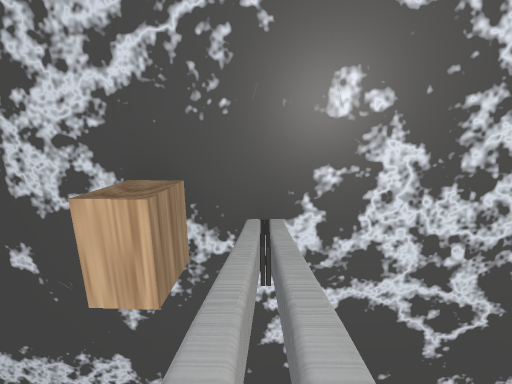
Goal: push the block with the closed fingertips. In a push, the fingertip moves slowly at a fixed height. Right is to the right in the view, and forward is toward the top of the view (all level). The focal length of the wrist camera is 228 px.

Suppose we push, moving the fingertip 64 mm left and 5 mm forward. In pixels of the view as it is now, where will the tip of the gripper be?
[166, 225]

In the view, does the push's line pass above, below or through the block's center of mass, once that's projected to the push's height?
Through it

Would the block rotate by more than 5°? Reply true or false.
false

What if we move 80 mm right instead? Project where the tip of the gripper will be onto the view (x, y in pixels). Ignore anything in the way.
[392, 235]

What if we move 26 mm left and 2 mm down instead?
[225, 232]
